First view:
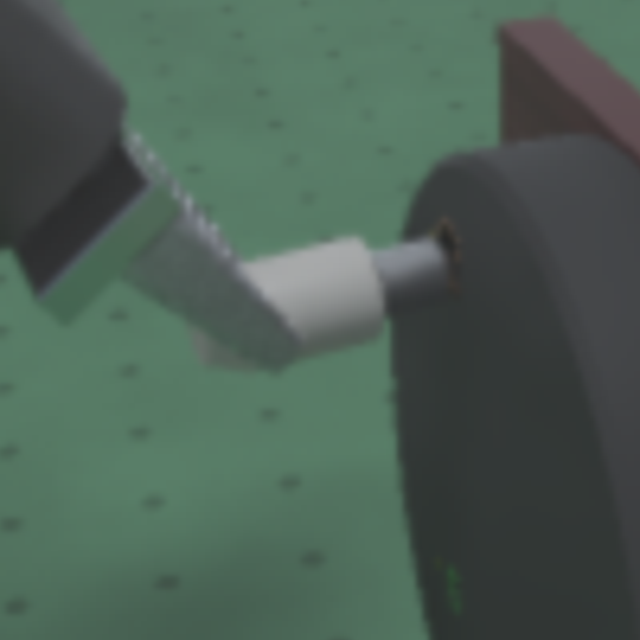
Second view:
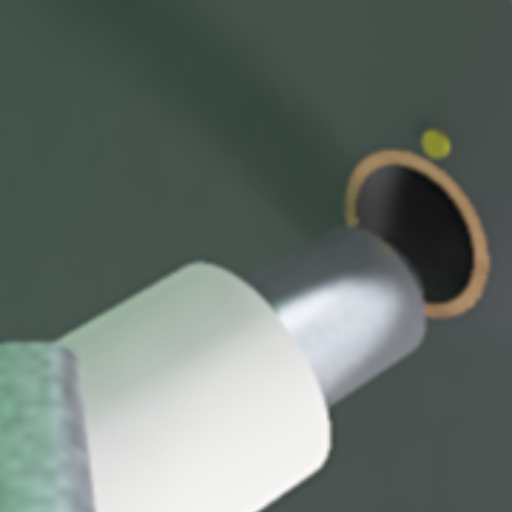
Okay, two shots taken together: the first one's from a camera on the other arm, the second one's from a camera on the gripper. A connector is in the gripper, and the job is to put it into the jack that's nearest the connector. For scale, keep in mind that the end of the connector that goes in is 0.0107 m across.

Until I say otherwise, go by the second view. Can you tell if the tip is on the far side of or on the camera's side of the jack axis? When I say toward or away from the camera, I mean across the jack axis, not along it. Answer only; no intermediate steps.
Far side
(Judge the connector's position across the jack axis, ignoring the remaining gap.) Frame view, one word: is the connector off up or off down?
down
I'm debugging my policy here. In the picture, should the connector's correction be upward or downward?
Upward
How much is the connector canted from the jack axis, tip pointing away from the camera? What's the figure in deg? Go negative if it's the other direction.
-6
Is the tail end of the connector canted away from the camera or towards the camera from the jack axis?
Away
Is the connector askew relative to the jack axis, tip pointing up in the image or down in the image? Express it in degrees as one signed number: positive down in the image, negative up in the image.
-1
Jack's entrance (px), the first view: (449, 258)
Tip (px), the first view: (444, 269)
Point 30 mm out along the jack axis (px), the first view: (272, 287)
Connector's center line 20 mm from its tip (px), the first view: (329, 298)
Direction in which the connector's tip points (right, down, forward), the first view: [0.91, -0.17, 0.39]
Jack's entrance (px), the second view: (413, 235)
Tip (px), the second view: (387, 280)
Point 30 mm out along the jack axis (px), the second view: (97, 424)
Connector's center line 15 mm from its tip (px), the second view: (234, 377)
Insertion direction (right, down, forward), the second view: [0.76, -0.42, 0.49]
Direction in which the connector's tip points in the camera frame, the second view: [0.79, -0.46, 0.40]
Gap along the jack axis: 2.0 mm
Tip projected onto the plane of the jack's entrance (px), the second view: (404, 269)
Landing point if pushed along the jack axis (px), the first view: (456, 267)
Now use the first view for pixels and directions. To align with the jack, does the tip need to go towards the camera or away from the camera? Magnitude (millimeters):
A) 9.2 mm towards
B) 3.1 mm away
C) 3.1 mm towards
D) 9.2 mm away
B
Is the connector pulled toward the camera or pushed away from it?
pulled
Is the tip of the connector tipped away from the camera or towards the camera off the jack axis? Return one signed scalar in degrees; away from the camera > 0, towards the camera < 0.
4
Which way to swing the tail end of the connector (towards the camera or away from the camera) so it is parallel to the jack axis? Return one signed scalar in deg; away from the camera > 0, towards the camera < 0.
4
